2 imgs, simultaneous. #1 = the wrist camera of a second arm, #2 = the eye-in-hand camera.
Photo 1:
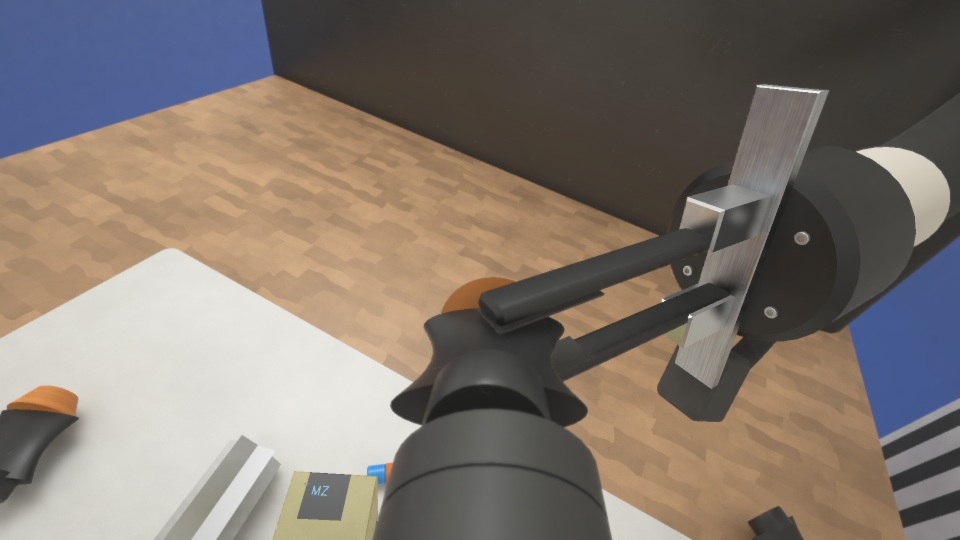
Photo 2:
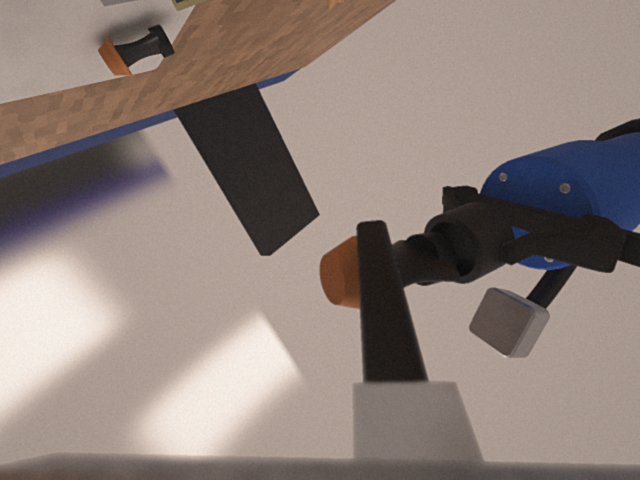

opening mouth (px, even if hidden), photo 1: (494, 478)
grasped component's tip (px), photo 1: (486, 437)
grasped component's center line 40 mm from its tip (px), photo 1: (492, 341)
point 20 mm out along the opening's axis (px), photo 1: (497, 397)
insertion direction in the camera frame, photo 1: [-0.04, 0.50, -0.86]
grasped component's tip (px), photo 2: (436, 256)
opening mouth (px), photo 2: (449, 249)
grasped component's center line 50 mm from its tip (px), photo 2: (356, 273)
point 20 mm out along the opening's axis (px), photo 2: (421, 262)
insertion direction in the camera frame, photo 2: [0.88, -0.31, 0.36]
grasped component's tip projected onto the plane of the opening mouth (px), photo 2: (446, 251)
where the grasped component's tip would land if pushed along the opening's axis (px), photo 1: (484, 471)
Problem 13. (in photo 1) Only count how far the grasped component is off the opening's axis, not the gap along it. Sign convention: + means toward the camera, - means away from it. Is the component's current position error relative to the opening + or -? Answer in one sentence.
The error is +.
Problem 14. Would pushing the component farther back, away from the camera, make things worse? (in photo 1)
No
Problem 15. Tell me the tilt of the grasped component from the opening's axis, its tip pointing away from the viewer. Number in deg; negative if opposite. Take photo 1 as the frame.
-11
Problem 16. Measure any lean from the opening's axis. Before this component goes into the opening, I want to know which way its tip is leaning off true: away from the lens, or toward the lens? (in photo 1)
Toward the lens
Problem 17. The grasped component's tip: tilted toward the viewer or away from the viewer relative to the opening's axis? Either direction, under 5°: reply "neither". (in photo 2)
away
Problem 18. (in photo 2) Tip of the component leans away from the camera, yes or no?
Yes
